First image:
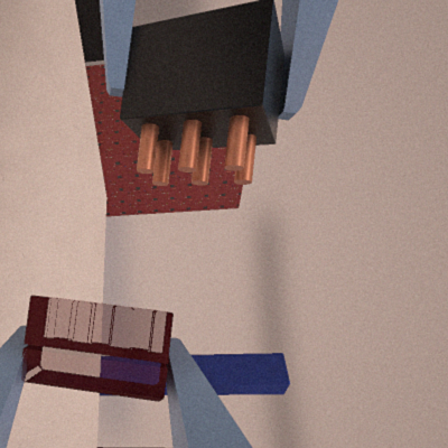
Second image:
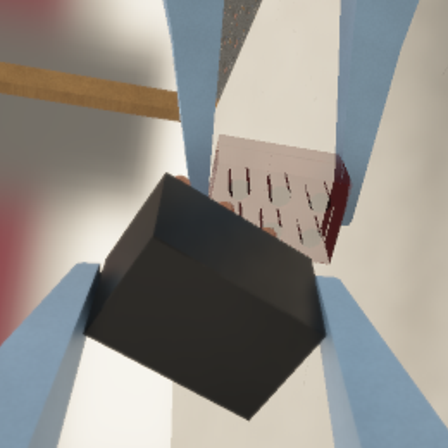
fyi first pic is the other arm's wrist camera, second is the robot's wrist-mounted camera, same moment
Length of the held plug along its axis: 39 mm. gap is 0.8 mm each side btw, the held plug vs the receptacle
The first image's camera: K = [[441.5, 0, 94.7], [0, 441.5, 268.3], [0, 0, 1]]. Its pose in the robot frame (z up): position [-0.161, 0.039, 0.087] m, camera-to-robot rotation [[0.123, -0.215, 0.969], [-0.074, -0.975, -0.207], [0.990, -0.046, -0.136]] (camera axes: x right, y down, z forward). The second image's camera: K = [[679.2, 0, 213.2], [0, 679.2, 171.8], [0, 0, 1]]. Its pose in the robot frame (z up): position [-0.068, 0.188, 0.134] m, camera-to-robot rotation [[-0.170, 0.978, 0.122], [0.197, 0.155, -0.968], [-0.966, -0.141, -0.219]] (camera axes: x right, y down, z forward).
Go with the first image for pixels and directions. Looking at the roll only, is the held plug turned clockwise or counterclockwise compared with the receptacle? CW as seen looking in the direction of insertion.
Clockwise
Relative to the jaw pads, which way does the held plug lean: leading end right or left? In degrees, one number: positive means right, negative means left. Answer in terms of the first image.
0.2
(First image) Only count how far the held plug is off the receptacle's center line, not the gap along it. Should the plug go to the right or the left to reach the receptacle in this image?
The left
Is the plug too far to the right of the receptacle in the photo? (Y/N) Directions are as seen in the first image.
Y
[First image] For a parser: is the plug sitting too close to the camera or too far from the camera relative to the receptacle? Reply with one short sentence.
It is too close to the camera.
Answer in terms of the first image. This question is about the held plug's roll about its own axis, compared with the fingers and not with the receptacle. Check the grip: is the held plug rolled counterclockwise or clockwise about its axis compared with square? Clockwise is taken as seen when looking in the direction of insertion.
Clockwise
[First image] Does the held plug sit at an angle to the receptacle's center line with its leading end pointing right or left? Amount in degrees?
Left, 0.1°
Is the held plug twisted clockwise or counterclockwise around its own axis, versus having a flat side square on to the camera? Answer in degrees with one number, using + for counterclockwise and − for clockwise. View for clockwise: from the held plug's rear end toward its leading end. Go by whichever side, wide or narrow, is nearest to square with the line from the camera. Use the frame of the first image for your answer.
-18.0
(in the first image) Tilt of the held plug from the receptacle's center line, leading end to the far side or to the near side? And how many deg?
0.0°
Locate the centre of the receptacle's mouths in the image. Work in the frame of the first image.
(104, 303)
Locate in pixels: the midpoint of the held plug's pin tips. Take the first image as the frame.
(193, 176)
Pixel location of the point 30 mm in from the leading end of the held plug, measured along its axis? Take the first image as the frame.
(205, 71)
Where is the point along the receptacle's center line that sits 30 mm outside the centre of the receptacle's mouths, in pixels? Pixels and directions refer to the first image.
(116, 206)
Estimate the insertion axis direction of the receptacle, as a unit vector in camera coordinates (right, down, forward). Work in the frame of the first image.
[-0.12, 0.99, -0.07]
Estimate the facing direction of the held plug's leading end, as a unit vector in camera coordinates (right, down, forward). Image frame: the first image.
[-0.13, 0.99, -0.07]
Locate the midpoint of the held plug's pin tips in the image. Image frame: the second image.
(209, 229)
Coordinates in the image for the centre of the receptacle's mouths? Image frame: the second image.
(275, 215)
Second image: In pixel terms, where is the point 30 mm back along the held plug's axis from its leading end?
(205, 305)
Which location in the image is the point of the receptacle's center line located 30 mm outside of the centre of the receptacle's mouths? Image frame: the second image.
(283, 271)
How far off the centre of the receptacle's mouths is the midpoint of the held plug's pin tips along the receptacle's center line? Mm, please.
38 mm
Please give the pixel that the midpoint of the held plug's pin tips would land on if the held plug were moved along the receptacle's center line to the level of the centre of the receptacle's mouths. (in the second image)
(212, 164)
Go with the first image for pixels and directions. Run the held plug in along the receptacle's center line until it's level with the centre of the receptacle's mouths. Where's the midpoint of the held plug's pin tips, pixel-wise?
(178, 313)
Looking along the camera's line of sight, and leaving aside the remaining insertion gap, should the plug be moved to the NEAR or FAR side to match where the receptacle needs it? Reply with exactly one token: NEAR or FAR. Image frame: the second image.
FAR
